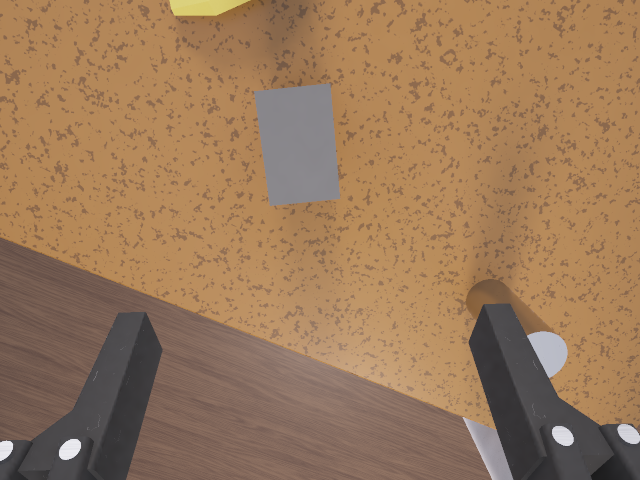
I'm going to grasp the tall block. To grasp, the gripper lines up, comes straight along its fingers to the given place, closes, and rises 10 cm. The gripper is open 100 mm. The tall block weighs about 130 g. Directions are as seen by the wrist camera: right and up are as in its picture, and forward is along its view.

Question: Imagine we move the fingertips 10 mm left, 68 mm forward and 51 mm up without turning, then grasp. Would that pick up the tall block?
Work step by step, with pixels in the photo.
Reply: Open fingertips: (188, 191) and (402, 187)
Their height above the table: 86 mm
Way in: clear.
The fingers overlap it by 5 mm from their tips.
Width at the pads: 33 mm
Once gripped, the pads press on it about 5° from head-on.
Weight: about 130 g
Center of mass: (300, 138)
The pads can hold that.
Answer: Yes.
